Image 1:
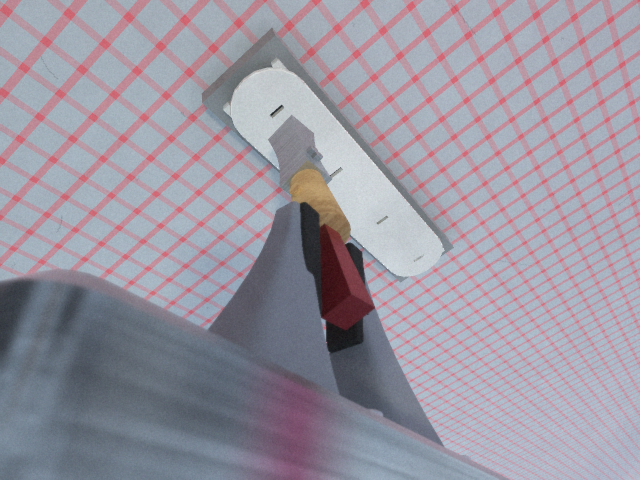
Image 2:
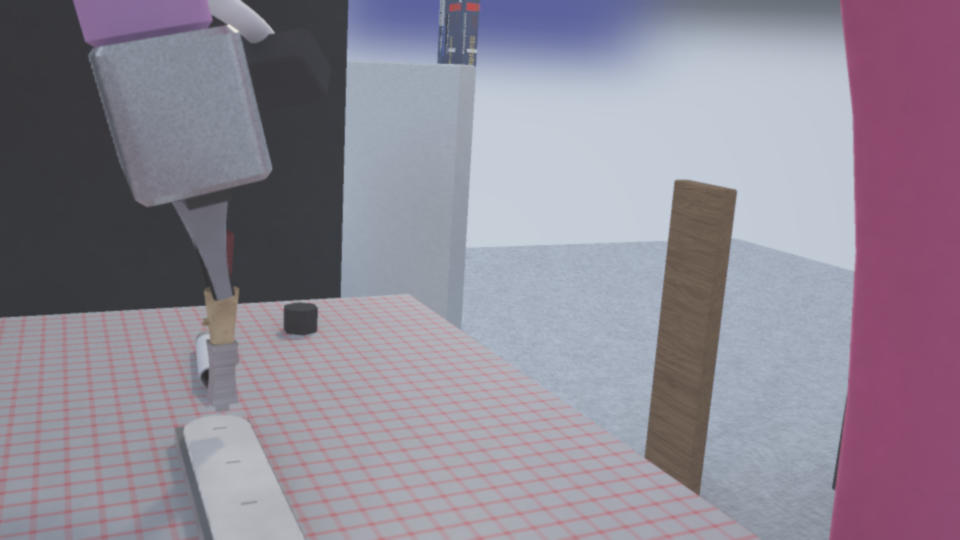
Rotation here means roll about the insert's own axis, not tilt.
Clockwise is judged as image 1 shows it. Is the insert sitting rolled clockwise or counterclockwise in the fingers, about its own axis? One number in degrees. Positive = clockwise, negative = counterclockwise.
-6
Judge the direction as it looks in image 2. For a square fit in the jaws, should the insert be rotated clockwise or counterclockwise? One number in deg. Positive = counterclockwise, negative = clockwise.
-6
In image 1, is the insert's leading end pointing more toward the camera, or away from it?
Away
